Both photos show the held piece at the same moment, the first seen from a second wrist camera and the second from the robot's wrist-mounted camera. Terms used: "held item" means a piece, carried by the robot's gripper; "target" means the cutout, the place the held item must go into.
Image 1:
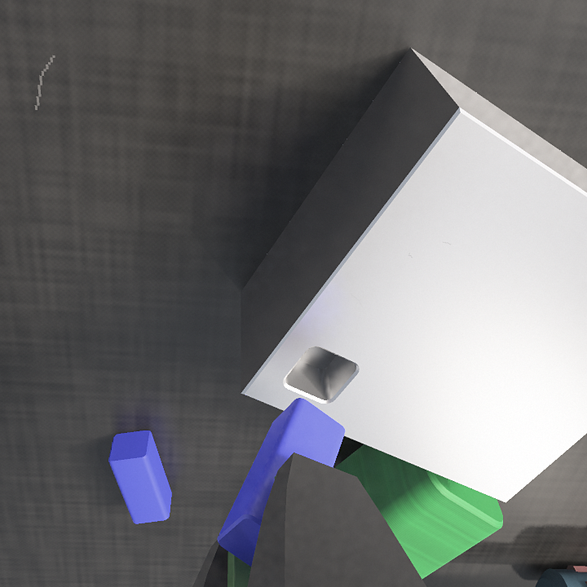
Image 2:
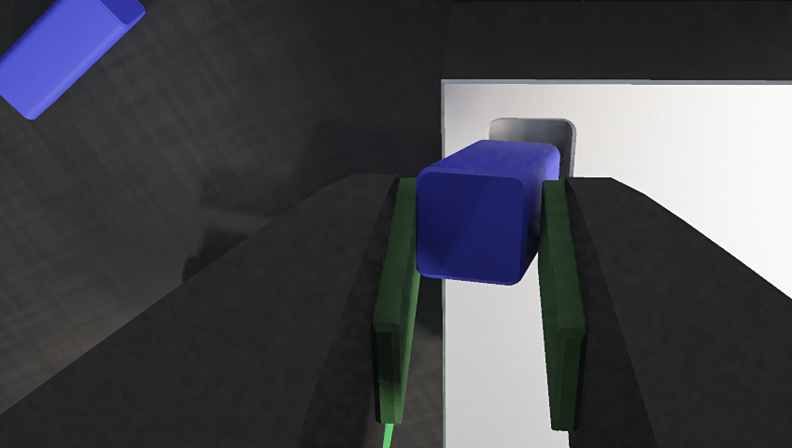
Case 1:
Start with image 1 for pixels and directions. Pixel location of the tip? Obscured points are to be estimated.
(308,426)
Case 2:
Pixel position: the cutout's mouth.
(321,375)
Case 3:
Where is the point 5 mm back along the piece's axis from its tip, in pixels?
(300,446)
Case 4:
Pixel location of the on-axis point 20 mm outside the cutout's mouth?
(333,455)
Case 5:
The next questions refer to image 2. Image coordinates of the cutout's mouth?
(529,159)
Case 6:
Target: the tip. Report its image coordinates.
(513,185)
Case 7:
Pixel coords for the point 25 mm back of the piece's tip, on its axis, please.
(471,225)
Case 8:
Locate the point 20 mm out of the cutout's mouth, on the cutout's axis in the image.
(536,236)
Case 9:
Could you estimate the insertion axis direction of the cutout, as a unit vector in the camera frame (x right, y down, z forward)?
[0.09, -0.50, 0.86]
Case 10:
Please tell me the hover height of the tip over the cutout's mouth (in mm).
12 mm
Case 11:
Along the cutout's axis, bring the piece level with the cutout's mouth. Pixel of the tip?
(511,141)
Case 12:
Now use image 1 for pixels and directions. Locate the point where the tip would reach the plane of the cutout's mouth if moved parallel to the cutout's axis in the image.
(303,379)
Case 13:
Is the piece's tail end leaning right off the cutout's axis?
no
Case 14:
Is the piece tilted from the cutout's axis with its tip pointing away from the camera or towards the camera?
away
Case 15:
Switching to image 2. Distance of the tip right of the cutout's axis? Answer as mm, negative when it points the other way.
-2
